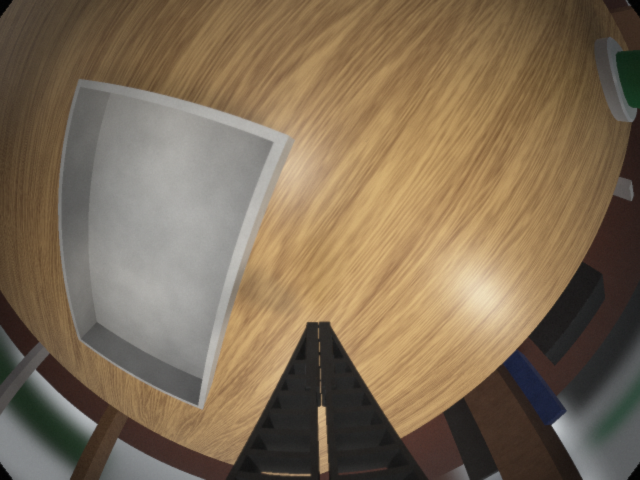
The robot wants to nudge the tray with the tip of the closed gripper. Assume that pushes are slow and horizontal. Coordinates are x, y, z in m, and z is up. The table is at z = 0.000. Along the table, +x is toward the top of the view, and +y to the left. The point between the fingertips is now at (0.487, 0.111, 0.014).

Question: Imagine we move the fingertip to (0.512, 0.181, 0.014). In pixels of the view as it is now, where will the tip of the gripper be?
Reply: (186, 291)

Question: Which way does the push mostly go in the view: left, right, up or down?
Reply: left

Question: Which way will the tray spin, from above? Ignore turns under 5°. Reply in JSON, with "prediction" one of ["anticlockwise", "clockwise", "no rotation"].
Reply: {"prediction": "no rotation"}
